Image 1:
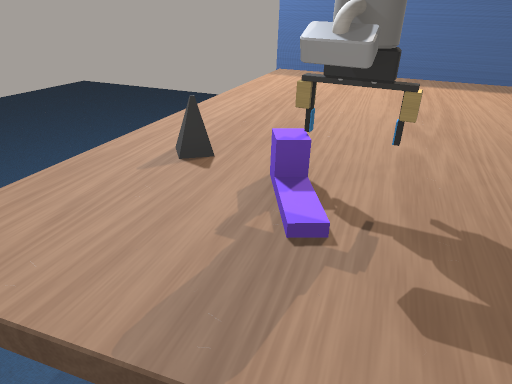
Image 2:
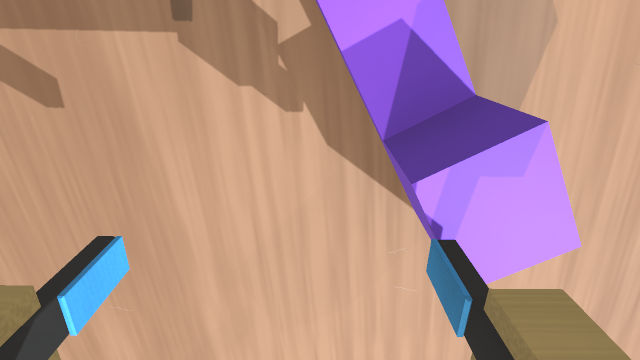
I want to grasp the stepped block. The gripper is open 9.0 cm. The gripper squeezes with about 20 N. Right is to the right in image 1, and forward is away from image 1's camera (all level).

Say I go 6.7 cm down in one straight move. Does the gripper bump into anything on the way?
Yes.
